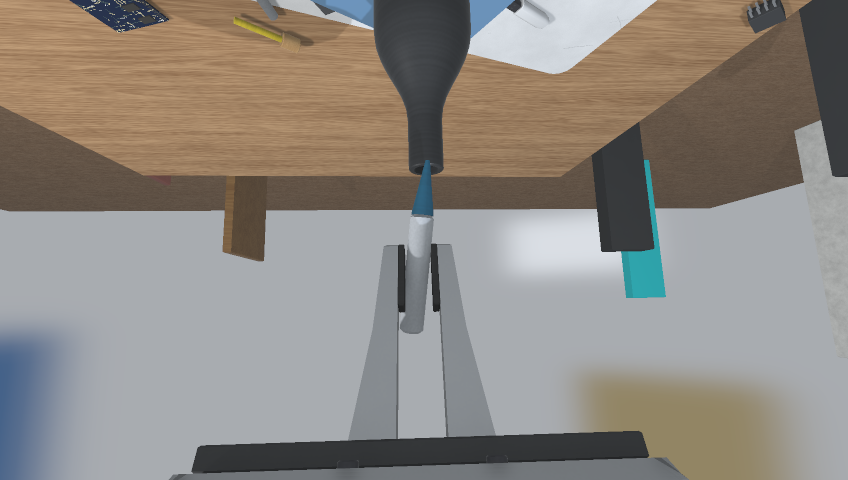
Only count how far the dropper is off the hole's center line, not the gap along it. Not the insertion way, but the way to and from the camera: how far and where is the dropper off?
13 mm too close to the camera
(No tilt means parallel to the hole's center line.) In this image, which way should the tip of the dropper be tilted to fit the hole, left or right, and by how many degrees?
Left, 7.1 degrees
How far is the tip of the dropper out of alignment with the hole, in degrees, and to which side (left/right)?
7.1 degrees, right
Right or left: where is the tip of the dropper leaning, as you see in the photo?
right
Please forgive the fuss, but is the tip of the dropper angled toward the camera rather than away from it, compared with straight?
Yes
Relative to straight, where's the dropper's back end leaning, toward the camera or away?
It's leaning away from the camera.
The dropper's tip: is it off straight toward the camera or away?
Toward, by 7.7°.
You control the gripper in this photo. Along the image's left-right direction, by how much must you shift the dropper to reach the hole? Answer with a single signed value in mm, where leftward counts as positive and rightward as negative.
+1 mm
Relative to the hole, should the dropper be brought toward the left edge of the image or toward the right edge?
It should be brought toward the left edge.
